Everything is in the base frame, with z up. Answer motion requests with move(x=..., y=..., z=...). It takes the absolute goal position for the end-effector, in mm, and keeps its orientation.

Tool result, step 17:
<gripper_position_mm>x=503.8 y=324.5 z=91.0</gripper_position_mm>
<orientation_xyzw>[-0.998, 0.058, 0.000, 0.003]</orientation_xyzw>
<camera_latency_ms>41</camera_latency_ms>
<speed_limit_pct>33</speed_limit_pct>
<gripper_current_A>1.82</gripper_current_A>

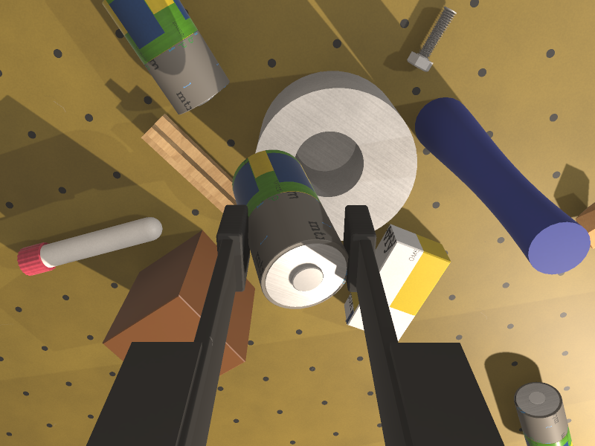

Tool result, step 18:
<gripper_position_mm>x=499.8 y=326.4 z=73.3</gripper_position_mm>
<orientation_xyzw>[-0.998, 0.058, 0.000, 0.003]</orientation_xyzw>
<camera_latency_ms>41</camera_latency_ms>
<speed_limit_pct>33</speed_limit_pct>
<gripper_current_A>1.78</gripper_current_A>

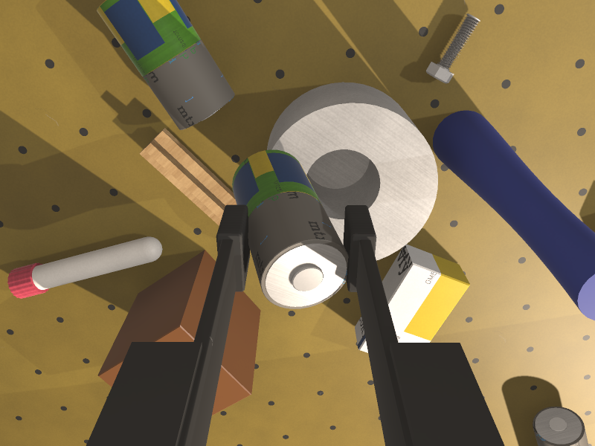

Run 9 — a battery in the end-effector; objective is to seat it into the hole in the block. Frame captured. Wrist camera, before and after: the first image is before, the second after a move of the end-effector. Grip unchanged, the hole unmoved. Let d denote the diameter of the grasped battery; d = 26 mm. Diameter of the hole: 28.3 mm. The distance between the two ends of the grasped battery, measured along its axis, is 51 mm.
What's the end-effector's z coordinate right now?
73.3 mm

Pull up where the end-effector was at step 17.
x=503.8 y=324.5 z=91.0
